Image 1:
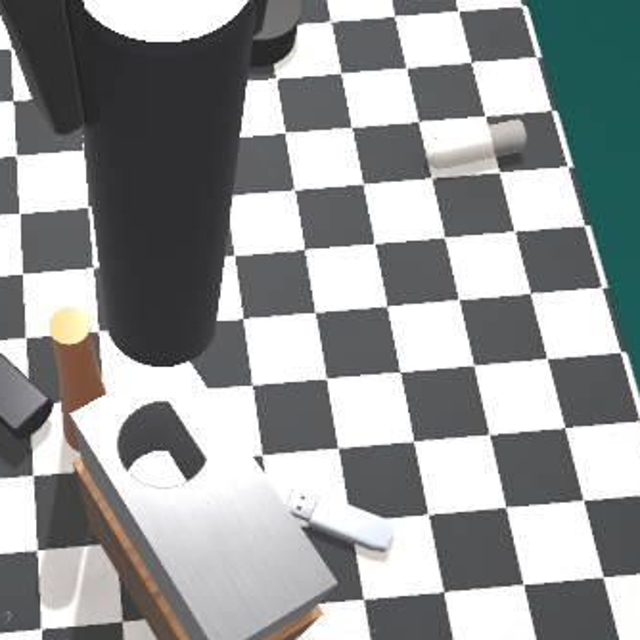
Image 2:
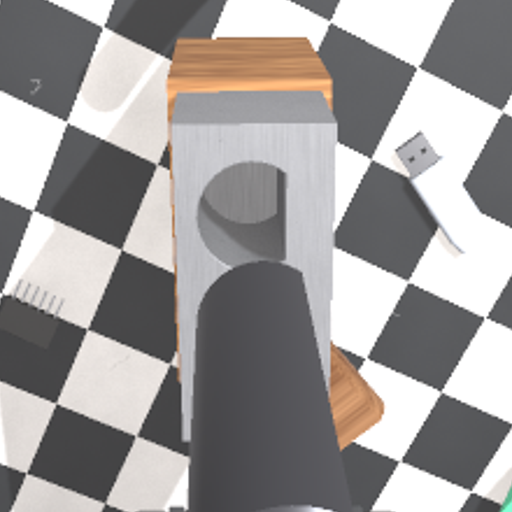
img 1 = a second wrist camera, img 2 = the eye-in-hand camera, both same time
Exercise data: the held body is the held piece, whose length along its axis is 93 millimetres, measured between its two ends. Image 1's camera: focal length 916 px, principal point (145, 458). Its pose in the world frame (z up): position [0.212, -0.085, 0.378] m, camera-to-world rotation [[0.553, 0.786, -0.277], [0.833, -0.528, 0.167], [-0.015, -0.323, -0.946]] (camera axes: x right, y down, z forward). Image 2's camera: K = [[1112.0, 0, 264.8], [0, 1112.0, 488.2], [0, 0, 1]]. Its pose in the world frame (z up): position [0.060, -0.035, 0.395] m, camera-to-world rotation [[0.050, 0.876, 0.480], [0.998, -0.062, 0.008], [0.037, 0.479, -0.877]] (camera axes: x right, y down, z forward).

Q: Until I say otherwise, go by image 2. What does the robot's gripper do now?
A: Move the held piece 0.12 cm toward the bottom of the picture. Then guide it straight in.
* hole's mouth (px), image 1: (163, 443)
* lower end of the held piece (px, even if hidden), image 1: (162, 317)
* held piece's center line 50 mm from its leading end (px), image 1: (163, 179)
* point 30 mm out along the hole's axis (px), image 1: (163, 406)
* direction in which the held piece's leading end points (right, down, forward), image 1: [0.01, 0.32, 0.95]
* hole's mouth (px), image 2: (251, 218)
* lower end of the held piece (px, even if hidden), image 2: (263, 324)
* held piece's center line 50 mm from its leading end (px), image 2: (274, 441)
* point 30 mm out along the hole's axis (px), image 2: (255, 253)
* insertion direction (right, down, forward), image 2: [-0.04, -0.48, 0.88]
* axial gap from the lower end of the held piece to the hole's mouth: 7.97 cm
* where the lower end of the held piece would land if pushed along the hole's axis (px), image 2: (251, 213)
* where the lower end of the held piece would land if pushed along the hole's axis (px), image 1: (161, 440)
